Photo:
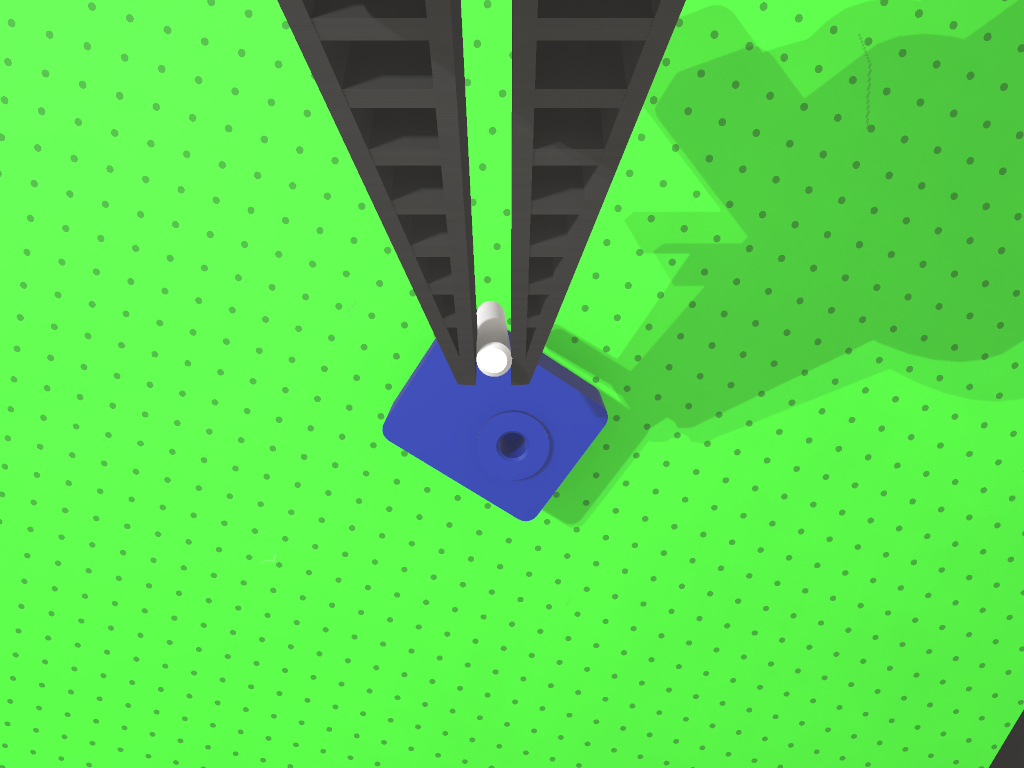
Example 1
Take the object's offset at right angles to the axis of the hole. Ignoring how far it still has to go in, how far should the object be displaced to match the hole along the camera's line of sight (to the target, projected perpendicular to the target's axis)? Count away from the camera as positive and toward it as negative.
+44 mm

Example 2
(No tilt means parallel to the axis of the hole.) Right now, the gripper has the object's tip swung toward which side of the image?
Left

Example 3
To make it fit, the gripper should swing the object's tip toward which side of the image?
Right

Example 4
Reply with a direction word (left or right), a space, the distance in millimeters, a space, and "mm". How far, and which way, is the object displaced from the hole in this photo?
left 8 mm
